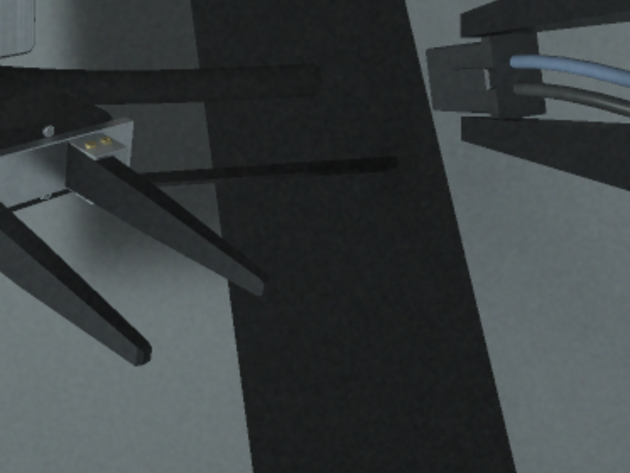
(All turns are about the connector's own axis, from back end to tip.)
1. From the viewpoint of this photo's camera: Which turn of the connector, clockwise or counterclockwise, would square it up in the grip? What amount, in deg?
7° clockwise
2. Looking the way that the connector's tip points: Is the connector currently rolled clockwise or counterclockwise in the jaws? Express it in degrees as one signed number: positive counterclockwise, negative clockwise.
7
